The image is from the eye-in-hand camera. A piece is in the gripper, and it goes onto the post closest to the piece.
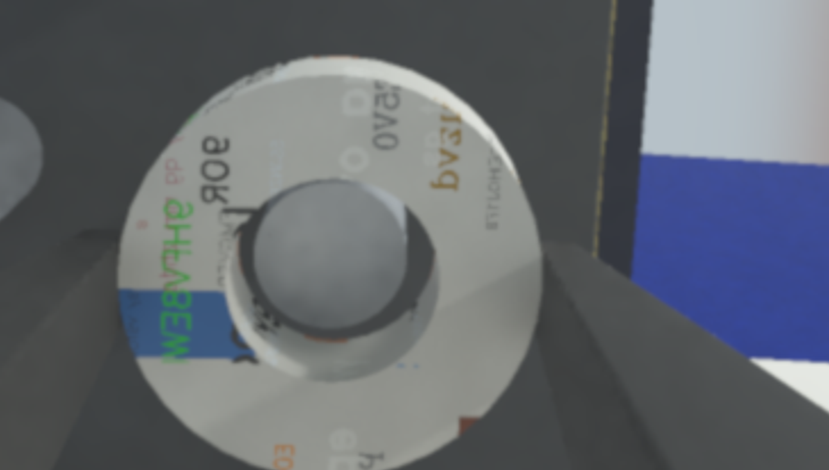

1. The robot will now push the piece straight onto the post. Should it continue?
Yes. It's lined up and straight, so guide it straight on.
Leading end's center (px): [337, 247]
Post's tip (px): [330, 256]
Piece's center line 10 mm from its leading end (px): [334, 273]
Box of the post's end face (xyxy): [254, 183, 406, 327]
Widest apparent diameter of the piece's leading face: 389 px
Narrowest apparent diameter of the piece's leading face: 369 px
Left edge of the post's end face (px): [254, 247]
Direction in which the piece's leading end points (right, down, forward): [-0.10, -0.18, 0.98]
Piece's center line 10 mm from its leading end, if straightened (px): [334, 273]
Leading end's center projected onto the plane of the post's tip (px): [337, 244]
